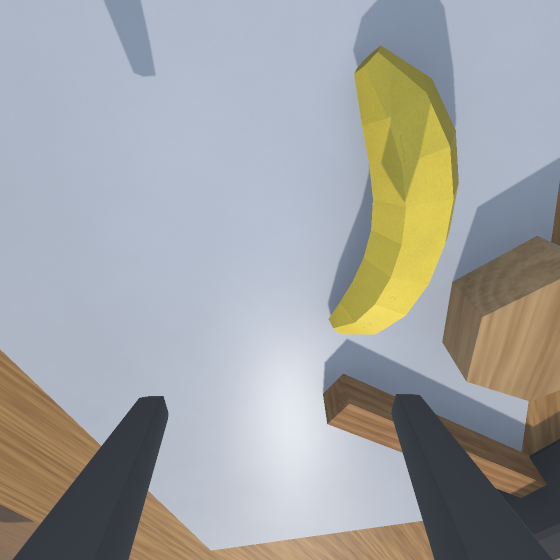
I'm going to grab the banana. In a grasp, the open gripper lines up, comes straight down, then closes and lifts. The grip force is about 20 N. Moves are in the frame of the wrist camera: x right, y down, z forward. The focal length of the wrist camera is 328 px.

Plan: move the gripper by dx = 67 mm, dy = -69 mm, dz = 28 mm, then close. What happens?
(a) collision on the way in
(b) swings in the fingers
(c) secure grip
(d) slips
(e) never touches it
c
